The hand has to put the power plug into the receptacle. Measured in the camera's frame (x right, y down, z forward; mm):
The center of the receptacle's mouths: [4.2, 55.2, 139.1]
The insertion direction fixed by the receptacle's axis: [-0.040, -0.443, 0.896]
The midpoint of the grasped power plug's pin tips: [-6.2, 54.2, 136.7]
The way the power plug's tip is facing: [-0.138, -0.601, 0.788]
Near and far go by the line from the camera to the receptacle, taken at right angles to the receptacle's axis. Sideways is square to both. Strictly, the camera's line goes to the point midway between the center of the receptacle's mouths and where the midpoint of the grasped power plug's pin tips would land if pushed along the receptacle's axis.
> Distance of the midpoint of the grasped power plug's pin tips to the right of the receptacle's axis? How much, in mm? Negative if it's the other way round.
-10.4

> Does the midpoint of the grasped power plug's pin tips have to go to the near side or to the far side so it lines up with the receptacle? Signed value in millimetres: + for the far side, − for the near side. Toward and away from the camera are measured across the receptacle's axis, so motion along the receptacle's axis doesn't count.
2.3

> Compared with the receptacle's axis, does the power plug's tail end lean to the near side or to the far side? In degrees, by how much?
Far side, 11 degrees

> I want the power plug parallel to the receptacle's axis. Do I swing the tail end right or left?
Left
